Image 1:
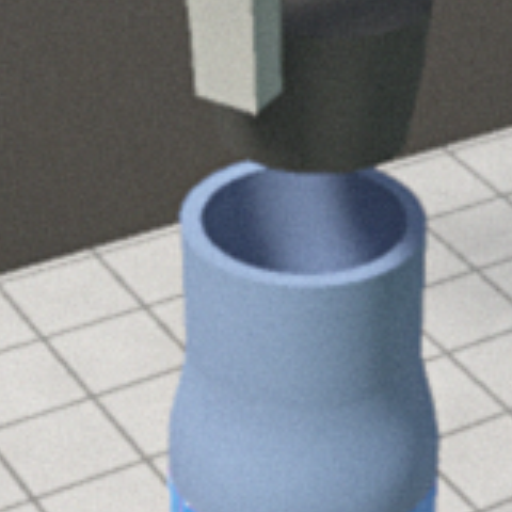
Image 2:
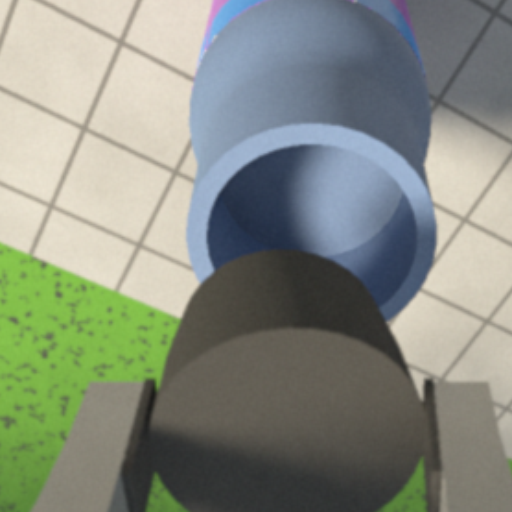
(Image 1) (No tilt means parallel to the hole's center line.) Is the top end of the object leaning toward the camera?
No
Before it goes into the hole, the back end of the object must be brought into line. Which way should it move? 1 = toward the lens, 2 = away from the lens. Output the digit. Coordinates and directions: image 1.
1
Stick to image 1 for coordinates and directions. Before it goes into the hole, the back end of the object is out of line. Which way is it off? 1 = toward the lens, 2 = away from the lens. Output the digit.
2
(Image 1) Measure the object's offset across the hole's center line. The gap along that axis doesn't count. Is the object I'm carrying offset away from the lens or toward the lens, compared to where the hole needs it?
It's offset toward the lens.
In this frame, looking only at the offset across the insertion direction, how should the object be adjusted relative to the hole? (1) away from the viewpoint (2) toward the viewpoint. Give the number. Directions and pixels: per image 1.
1
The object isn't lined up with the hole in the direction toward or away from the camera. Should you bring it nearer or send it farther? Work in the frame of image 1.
Farther
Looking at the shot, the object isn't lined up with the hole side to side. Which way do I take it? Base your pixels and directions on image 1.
Left
